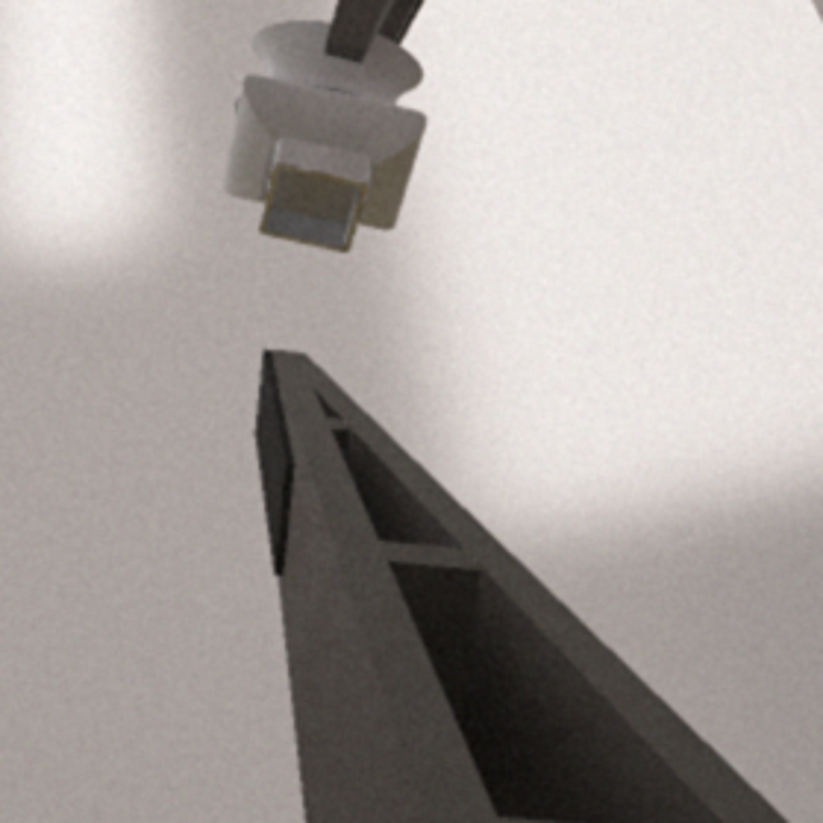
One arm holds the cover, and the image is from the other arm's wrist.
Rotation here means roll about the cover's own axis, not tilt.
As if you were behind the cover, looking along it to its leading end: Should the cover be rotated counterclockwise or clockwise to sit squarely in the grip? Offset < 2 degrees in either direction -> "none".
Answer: clockwise
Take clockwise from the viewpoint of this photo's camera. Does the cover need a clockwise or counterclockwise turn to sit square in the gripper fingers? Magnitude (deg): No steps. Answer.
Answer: counterclockwise, 5 degrees
